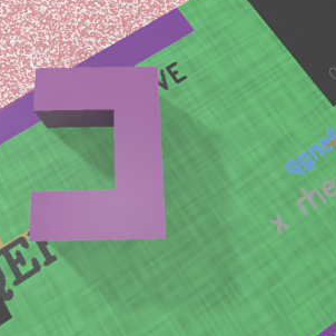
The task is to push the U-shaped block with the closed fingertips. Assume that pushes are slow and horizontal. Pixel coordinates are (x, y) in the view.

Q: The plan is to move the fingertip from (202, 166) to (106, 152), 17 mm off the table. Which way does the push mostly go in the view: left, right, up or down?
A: left

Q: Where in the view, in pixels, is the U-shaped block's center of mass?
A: (107, 154)

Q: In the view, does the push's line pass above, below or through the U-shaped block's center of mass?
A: Through it

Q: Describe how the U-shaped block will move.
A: It slides along with almost no turn.
